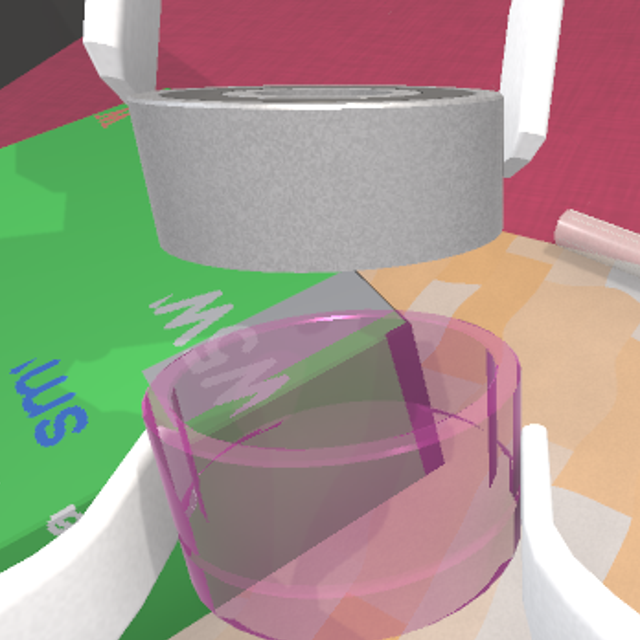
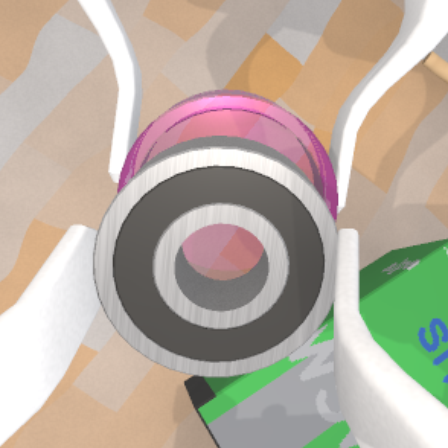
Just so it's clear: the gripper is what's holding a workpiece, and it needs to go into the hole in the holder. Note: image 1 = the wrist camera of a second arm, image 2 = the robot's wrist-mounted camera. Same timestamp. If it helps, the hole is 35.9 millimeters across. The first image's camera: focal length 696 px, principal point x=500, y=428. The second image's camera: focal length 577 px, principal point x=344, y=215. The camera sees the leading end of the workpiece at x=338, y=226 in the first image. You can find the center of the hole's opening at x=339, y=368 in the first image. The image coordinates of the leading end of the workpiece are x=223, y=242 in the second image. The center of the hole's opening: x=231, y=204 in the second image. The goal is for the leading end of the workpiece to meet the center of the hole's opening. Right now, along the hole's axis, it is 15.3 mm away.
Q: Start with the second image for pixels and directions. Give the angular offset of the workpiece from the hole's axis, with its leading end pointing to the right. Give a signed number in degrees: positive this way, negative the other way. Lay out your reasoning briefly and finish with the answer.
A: Leading end at x=223, y=242
10 mm back along its center line: x=222, y=261
If it were straight, that would be at x=224, y=261
The difference has a component of 1.4 px to the left
At about 6.81 px/mm, that's 1.4 / 6.81 = 0.2 mm
Its tail end leans asin(0.2 / 10) = 1° that way, so its leading end points to the right
So: 1
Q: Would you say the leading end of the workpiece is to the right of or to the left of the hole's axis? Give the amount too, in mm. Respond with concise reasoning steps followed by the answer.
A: Leading end at x=223, y=242, hole at x=231, y=204
Gap along the axis ≈ 15.3 mm
Pushed straight in, it lands at x=223, y=219
Its miss has a component of 9.3 px to the left
Scale that way ≈ 5.33 px/mm
Offset = 9.3 / 5.33 = 1.7 mm
So: 1.7 mm left
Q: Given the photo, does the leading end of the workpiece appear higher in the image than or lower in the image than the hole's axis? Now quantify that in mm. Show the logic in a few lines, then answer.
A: Leading end at x=223, y=242, hole at x=231, y=204
Gap along the axis ≈ 15.3 mm
Pushed straight in, it lands at x=223, y=219
Its miss has a component of 13.7 px toward the bottom of the picture
Scale that way ≈ 5.07 px/mm
Offset = 13.7 / 5.07 = 2.7 mm
So: 2.7 mm lower
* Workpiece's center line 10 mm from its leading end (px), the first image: x=327, y=126
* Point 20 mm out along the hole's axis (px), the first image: x=314, y=186
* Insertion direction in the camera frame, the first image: [0.01, 0.88, 0.48]
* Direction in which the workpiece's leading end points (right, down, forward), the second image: [-0.18, -0.25, 0.95]
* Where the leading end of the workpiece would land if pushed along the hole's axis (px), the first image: x=354, y=358
